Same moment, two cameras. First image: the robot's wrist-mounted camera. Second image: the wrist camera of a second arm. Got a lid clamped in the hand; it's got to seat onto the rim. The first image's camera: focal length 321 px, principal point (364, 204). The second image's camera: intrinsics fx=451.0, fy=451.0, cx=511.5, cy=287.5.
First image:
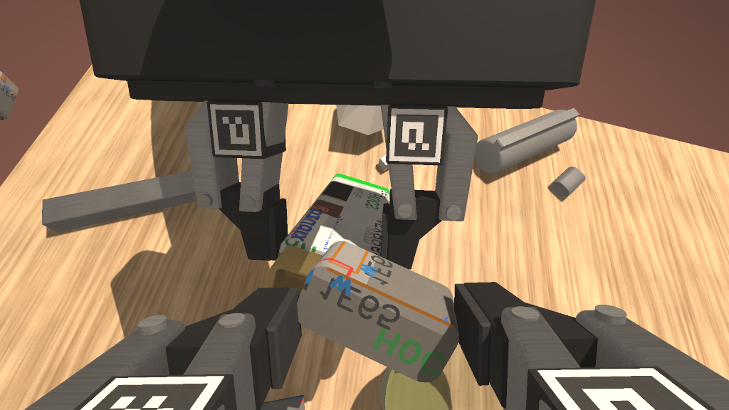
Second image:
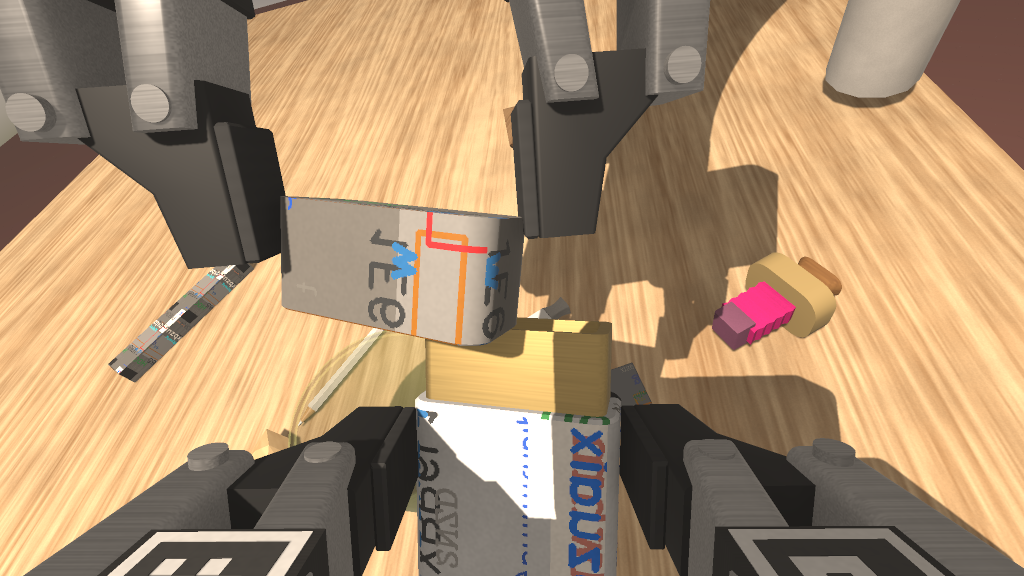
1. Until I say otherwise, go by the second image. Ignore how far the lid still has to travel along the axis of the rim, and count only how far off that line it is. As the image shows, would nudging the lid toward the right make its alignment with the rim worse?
No

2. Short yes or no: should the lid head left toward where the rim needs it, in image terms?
No

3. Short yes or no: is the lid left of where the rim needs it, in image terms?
Yes

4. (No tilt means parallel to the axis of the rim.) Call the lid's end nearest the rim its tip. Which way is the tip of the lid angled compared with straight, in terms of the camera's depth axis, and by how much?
Away from the camera, 5.9°

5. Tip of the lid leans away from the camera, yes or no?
Yes

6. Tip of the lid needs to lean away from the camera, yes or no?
No

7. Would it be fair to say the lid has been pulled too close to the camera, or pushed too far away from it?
pulled

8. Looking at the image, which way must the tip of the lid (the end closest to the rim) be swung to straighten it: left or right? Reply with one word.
right

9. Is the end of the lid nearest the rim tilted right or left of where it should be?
left
